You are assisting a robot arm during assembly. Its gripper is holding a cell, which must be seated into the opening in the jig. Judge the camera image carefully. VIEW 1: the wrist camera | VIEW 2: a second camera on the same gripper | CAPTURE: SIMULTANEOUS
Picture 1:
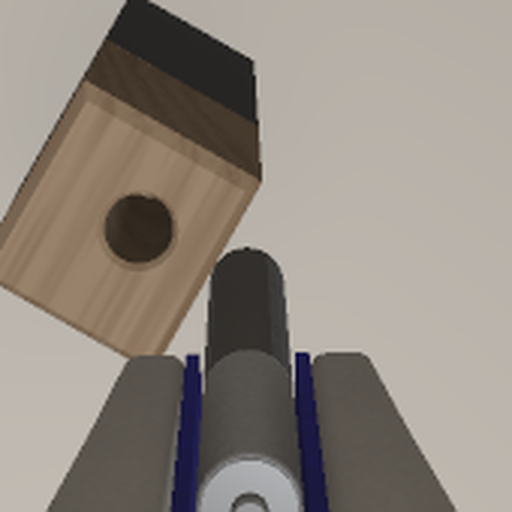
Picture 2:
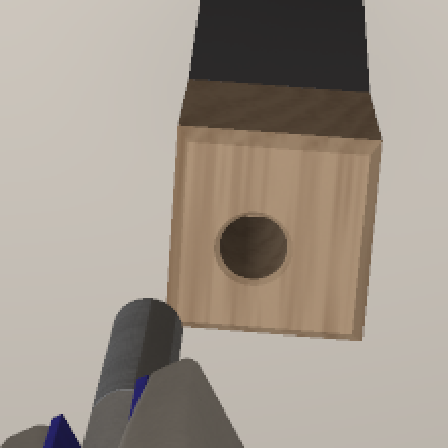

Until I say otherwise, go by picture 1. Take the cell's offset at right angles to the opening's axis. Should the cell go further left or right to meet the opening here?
left
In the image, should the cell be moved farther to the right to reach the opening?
No
